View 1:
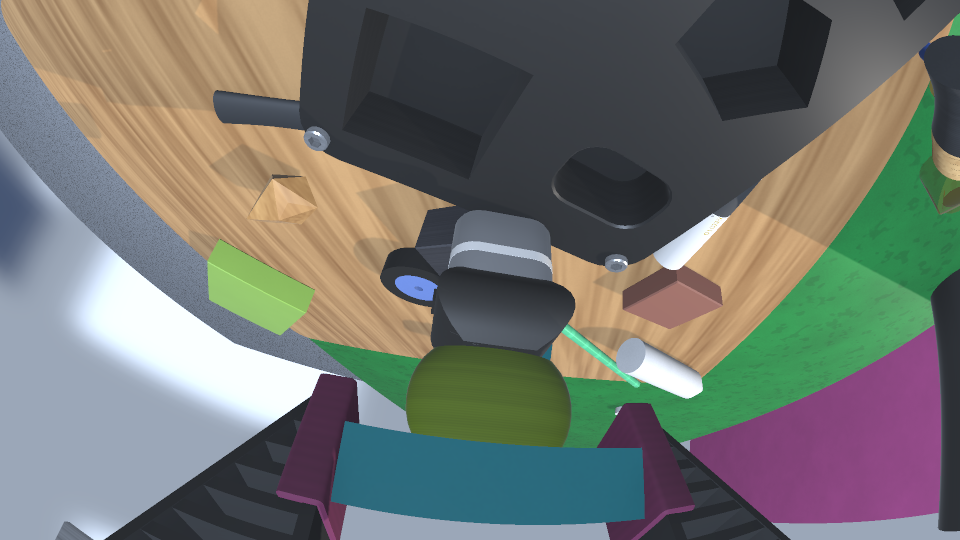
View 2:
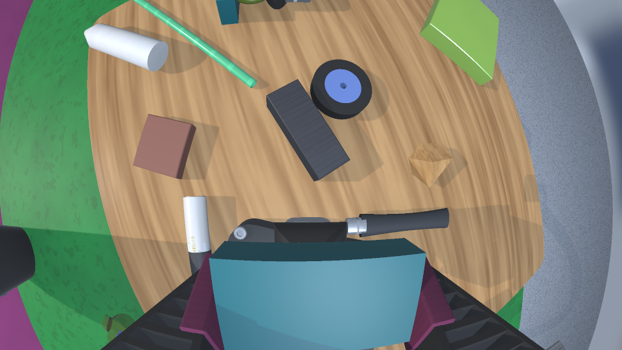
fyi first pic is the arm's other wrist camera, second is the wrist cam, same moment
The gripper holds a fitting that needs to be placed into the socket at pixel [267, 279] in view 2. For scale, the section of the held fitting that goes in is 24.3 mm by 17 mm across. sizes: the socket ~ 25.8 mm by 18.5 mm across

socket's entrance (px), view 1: (612, 192)
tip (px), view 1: (501, 236)
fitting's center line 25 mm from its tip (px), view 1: (496, 321)
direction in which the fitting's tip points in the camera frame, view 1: [0.07, -0.80, 0.60]
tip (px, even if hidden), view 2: (307, 233)
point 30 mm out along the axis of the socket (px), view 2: (266, 304)
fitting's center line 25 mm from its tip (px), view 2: (310, 251)
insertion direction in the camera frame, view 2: [-0.16, 0.08, 0.98]
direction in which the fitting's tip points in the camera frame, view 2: [-0.06, -0.05, 1.00]
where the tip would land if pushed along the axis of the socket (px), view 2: (307, 232)
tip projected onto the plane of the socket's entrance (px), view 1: (502, 229)
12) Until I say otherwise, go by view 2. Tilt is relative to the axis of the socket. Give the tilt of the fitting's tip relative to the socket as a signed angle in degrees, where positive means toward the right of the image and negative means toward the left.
+7°
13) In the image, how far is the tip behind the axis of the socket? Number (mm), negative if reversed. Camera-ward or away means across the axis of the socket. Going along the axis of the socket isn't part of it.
-19.1
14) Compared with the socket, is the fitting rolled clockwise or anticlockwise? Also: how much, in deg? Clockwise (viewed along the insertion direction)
14° anticlockwise
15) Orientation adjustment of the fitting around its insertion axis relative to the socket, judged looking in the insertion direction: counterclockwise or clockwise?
clockwise
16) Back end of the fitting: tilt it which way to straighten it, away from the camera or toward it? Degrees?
Toward the camera, 6°
